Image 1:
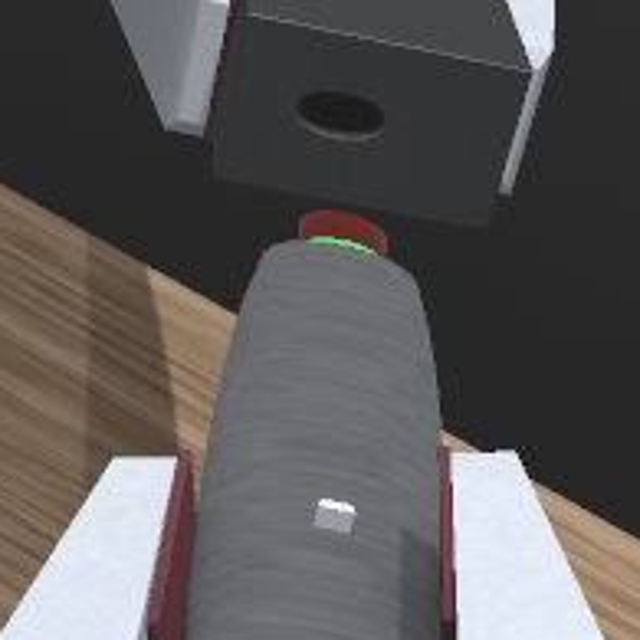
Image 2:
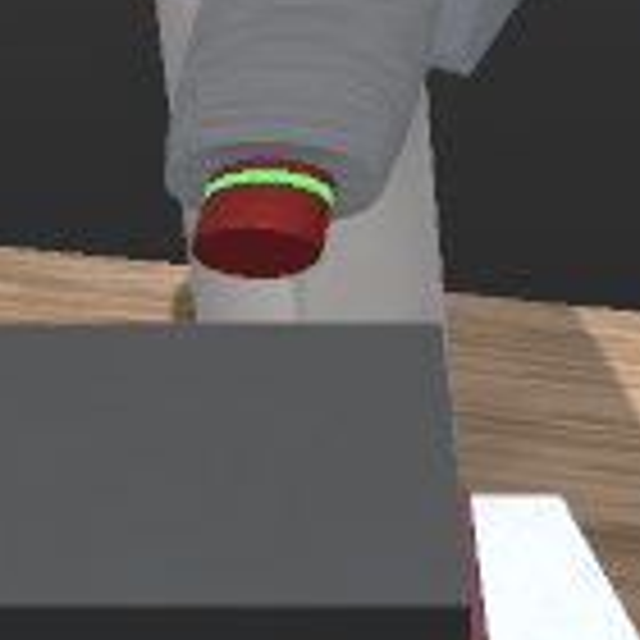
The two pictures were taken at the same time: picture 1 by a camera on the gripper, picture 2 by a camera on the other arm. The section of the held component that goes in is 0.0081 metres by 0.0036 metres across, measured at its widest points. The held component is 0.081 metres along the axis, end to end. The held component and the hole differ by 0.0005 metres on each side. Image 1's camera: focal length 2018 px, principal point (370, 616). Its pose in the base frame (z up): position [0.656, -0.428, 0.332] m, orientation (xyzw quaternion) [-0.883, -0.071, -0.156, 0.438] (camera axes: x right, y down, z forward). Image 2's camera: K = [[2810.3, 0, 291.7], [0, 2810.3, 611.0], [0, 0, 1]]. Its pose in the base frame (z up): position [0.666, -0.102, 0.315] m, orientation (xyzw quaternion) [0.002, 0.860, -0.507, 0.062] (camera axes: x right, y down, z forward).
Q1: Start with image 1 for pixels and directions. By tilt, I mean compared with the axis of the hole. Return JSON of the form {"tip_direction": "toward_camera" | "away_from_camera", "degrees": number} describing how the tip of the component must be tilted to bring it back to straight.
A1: {"tip_direction": "toward_camera", "degrees": 4}
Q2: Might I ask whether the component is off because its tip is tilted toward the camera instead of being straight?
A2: No
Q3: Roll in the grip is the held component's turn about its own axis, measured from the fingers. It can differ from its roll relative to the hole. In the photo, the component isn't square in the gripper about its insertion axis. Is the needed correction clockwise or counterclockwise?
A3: Counterclockwise
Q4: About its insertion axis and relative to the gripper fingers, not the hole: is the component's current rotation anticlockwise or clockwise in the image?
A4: clockwise
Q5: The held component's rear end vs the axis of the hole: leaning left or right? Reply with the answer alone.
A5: Left
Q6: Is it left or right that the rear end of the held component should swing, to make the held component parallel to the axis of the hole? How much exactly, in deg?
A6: Right, 5°
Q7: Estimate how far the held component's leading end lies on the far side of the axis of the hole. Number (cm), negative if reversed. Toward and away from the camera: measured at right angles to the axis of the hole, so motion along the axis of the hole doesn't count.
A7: -0.07
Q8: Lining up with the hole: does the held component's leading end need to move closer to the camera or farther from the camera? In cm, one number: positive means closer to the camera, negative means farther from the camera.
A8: -0.07
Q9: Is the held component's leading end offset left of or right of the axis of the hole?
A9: Left
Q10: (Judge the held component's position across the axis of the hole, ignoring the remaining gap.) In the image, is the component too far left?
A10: Yes
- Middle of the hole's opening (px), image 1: (340, 115)
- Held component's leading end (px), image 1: (343, 230)
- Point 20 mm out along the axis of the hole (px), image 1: (354, 198)
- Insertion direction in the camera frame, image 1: [-0.08, -0.59, 0.80]
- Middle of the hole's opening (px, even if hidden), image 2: (218, 470)
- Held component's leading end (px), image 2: (255, 253)
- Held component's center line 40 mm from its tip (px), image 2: (318, 14)
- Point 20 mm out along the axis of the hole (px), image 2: (226, 308)
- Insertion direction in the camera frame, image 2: [0.00, 0.52, -0.86]
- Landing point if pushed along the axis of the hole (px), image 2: (249, 469)
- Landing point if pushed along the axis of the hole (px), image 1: (325, 112)
